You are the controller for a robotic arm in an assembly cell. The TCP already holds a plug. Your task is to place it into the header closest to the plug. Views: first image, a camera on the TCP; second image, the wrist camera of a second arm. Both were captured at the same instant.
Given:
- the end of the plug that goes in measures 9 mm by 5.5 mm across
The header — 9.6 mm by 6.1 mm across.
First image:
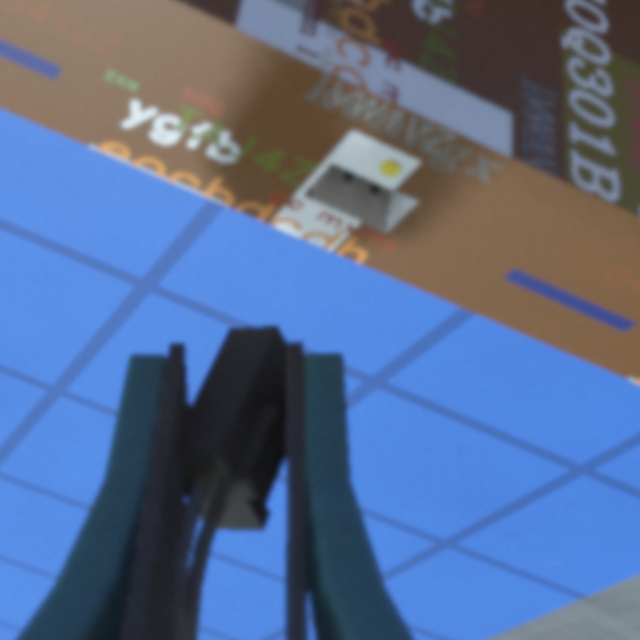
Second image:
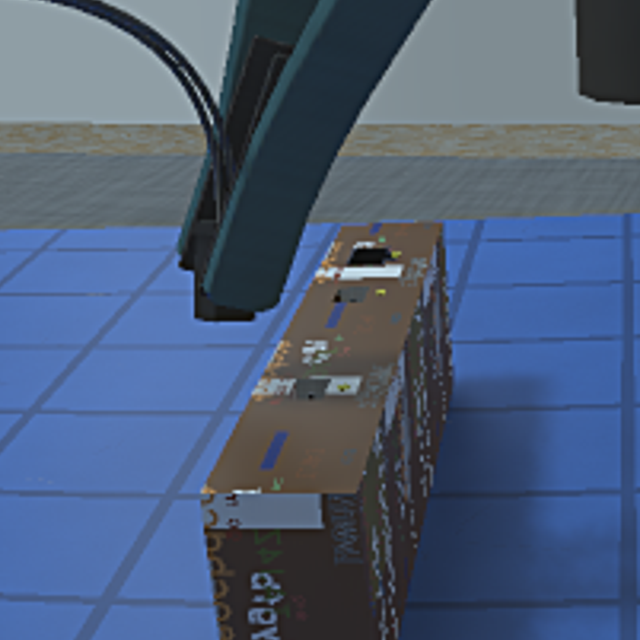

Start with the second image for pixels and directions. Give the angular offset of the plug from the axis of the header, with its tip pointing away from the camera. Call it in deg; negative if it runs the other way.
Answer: -13

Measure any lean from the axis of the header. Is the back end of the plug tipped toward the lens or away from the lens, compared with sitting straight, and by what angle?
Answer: Away from the lens, 13°

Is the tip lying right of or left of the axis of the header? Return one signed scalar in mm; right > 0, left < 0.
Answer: -12.7

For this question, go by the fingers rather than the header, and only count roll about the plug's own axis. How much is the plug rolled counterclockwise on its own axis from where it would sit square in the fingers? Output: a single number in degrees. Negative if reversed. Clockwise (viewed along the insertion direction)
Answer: +22

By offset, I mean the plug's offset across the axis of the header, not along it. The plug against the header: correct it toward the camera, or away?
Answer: toward the camera

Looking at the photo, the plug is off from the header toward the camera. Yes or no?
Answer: No

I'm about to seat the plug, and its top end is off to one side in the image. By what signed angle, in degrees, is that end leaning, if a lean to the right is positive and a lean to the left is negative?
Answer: 7°

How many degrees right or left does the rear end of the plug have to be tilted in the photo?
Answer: 7° left.

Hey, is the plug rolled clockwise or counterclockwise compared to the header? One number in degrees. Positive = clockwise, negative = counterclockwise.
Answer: +37

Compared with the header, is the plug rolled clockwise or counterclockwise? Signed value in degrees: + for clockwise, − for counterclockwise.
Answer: +37

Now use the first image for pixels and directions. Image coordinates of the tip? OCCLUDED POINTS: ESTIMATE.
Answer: (272, 357)

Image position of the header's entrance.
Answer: (359, 198)

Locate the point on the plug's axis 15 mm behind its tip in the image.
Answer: (216, 480)

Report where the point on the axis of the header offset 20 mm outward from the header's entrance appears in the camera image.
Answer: (337, 377)

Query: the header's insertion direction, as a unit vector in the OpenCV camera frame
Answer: [0.16, -0.71, 0.69]

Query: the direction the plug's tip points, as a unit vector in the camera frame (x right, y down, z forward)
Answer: [0.34, -0.55, 0.76]

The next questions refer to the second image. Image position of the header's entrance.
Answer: (308, 389)

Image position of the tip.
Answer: (225, 320)

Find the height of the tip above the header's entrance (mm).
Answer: 12.0 mm

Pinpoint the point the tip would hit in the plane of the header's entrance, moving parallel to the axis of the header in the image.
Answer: (232, 388)

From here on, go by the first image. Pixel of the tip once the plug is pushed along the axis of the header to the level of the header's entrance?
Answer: (289, 259)

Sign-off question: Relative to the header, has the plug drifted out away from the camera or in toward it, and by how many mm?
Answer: Out away from the camera, 11.7 mm

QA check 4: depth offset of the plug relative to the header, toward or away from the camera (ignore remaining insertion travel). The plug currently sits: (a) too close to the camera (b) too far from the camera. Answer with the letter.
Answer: b
